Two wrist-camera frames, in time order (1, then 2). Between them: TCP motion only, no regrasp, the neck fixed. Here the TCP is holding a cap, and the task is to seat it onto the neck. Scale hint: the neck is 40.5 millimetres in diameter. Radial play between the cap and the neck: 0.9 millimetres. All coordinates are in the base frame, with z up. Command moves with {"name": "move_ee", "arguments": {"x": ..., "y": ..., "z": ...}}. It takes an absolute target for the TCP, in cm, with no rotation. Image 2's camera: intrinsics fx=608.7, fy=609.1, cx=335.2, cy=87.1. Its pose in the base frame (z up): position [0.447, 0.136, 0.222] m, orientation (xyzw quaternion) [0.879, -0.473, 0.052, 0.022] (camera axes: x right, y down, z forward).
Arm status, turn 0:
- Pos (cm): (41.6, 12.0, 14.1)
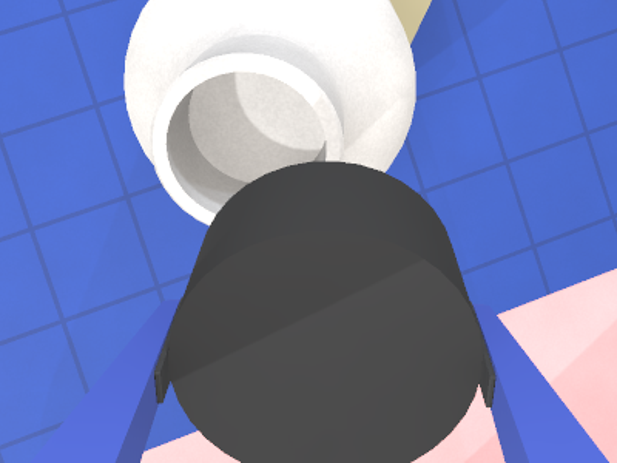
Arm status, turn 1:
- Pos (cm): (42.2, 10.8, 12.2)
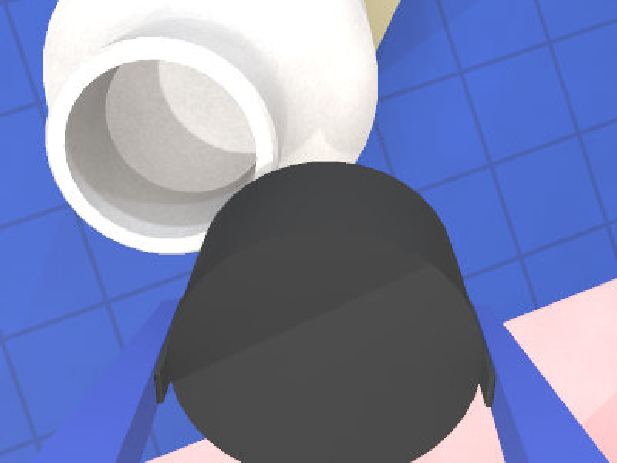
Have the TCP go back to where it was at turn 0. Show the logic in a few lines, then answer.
Now at (42.2, 10.8, 12.2)
Move by (-0.6, 1.2, 1.9)
x: 42.2 - 0.6 = 41.6
y: 10.8 + 1.2 = 12.0
z: 12.2 + 1.9 = 14.1
Answer: {"name": "move_ee", "arguments": {"x": 41.6, "y": 12.0, "z": 14.1}}
